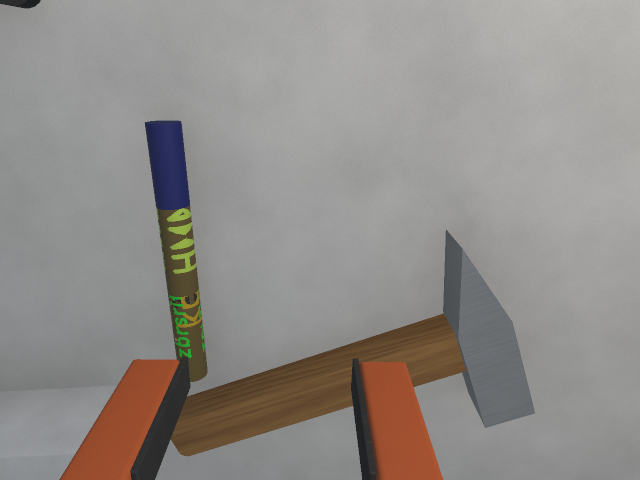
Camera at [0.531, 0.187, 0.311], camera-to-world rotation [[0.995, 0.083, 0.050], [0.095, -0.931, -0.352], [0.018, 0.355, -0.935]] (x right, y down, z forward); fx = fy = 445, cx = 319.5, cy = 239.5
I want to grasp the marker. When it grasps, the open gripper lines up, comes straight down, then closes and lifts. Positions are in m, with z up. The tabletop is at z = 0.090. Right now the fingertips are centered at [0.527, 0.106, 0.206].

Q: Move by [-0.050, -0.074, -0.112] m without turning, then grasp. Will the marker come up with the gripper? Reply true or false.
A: true

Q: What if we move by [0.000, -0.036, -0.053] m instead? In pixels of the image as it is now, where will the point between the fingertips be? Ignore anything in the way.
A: [276, 364]

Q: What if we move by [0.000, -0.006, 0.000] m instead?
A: [269, 389]
